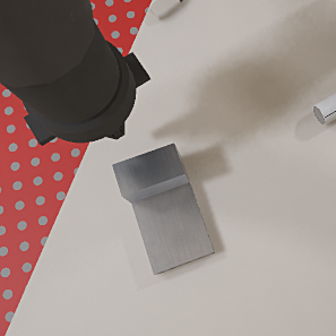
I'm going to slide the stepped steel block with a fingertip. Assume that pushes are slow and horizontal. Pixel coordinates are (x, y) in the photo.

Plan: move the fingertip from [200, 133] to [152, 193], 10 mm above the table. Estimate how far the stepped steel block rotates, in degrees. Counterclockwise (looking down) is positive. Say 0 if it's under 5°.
31
